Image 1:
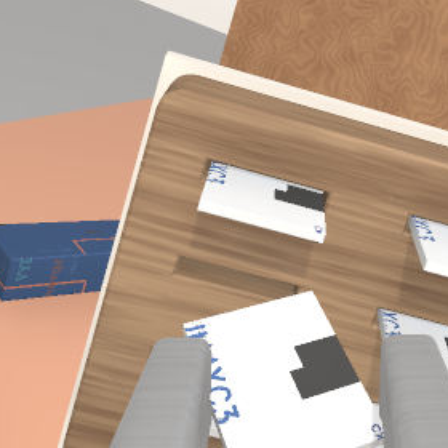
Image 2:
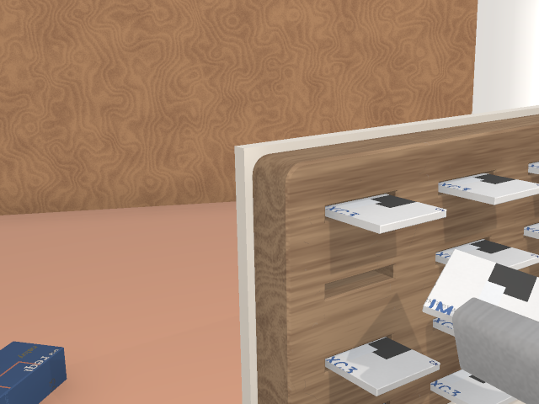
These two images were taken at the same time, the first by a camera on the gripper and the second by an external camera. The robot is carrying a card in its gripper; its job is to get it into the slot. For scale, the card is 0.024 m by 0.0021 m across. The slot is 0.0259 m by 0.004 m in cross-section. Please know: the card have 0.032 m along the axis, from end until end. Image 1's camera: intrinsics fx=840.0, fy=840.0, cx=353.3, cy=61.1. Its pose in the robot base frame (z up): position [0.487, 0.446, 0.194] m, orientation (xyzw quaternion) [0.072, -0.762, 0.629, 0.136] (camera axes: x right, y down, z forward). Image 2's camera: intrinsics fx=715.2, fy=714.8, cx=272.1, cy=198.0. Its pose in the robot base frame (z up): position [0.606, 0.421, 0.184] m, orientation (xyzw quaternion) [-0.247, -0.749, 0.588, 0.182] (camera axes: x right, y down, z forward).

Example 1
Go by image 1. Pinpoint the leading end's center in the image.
(249, 310)
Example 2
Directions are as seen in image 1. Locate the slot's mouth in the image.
(236, 281)
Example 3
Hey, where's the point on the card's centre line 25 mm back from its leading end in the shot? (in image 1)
(300, 425)
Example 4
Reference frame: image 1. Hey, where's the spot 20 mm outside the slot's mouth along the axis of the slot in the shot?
(229, 330)
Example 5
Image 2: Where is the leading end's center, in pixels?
(438, 278)
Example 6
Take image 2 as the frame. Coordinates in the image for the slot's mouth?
(361, 281)
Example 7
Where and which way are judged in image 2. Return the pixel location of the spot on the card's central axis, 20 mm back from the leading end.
(518, 307)
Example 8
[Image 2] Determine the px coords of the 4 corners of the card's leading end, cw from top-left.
(454, 248), (452, 254), (421, 311), (423, 305)
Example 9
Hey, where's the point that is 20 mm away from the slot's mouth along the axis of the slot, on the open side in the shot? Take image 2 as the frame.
(414, 303)
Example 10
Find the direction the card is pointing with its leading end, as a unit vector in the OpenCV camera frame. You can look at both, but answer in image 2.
[-0.87, -0.30, 0.39]
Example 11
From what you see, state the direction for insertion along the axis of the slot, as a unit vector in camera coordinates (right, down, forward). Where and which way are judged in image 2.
[-0.58, -0.19, 0.79]
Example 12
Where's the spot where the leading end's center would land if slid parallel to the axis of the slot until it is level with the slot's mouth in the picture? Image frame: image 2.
(367, 253)
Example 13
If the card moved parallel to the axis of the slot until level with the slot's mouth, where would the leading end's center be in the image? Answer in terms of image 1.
(256, 249)
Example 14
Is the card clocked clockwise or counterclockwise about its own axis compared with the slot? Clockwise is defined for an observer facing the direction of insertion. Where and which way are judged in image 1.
counterclockwise
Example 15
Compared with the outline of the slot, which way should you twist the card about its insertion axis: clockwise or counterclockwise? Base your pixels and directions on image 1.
Twist it clockwise.
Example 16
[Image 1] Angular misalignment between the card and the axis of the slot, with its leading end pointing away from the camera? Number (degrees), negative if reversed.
-18
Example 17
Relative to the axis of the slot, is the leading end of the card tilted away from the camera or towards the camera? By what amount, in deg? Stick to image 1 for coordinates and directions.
towards, 18 deg
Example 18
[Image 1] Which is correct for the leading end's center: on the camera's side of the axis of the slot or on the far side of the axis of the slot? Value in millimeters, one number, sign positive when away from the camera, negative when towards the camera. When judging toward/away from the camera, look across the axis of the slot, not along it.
-7.7
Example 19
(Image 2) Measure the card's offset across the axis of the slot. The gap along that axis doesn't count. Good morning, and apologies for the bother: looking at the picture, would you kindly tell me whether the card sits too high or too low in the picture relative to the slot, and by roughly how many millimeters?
Too high, by 8.1 mm
